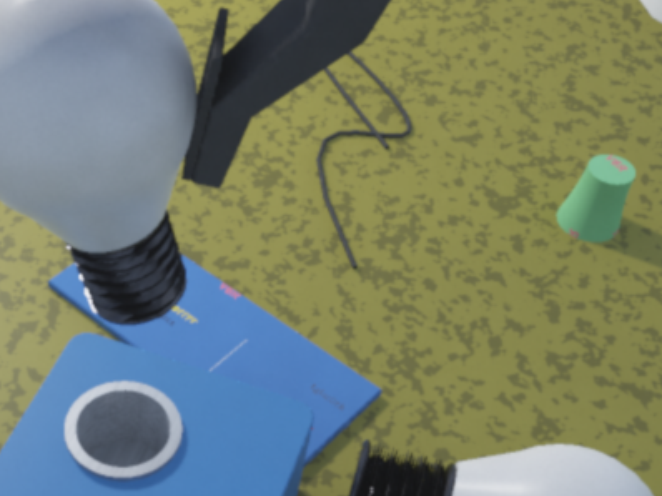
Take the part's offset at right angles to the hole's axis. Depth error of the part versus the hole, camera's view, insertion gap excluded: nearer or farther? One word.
farther
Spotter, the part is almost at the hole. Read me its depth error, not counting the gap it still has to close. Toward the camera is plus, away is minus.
-13 mm
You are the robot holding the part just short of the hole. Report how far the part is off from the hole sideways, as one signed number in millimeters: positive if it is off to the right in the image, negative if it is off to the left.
+5 mm
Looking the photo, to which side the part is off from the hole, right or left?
Right
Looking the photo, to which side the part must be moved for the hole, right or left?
Left
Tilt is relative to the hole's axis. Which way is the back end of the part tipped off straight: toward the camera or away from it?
The back end is tipped away from the camera.
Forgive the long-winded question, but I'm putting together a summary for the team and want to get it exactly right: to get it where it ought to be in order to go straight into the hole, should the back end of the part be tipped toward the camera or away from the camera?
Toward
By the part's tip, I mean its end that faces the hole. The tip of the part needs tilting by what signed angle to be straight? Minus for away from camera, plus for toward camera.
-3°
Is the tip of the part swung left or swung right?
It's swung right.
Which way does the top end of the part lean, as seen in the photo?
Left
